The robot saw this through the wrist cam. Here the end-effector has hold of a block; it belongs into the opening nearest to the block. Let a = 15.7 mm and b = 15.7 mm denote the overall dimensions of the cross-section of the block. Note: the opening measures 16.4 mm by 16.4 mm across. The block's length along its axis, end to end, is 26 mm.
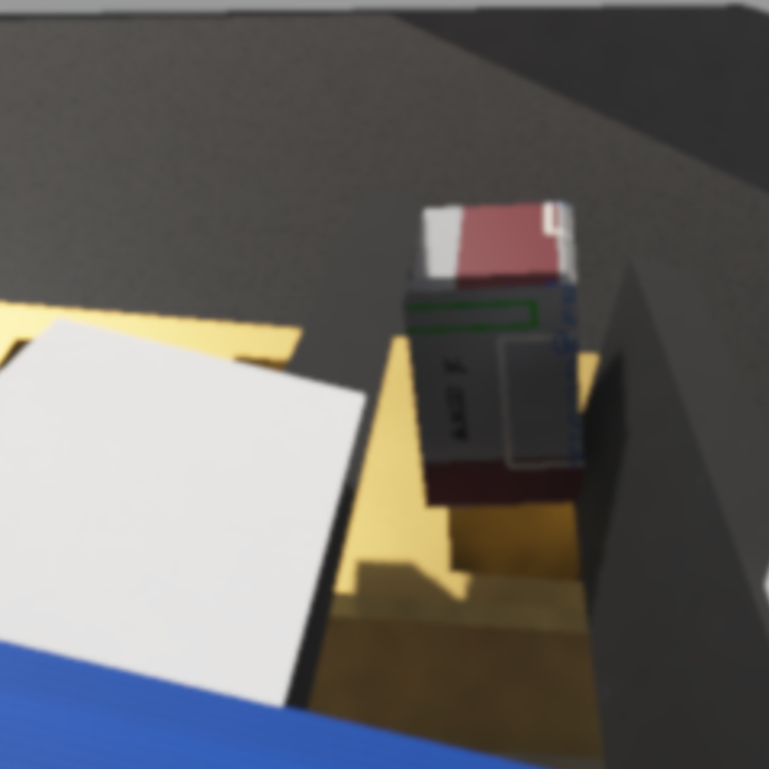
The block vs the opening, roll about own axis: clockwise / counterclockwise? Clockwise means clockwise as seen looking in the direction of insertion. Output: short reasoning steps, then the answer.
Across its tip, its midline runs from [440, 465] to [573, 460]
Matched to the opening, that would run from [440, 468] to [573, 458]
So it's rolled about 4° clockwise
So: Clockwise

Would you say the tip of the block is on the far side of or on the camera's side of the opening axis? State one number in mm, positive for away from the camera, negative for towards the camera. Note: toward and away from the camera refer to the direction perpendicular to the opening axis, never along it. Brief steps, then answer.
Tip at [506, 463], opening at [523, 532]
Gap along the axis ≈ 9.9 mm
Pushed straight in, it lands at [496, 544]
Its miss has a component of 15.3 px towards the camera
Scale that way ≈ 5.29 px/mm
Offset = 15.3 / 5.29 = 2.9 mm
So: -2.9

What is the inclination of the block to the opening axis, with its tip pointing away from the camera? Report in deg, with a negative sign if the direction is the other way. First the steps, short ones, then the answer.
If it were straight, the block would be seen about 60° from end-on
It's seen about 53° from end-on
Its back end leans 60 - 53 = 7° towards the camera, so its tip points away from the camera
So: 7

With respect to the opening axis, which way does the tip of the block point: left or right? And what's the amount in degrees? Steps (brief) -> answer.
Tip at [506, 463]
20 mm back along its center line: [494, 296]
If it were straight, that would be at [530, 286]
The difference has a component of 33.4 px left
At about 10.22 px/mm, that's 33.4 / 10.22 = 3.3 mm
Its back end leans asin(3.3 / 20) = 9° that way, so its tip points right
So: Right, 9 degrees

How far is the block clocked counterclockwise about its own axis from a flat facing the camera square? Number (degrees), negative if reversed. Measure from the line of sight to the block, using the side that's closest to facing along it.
-4

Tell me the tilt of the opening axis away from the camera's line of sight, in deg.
57 degrees

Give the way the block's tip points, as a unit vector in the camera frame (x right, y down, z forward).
[0.06, 0.90, 0.44]

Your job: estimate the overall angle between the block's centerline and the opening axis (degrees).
12 degrees
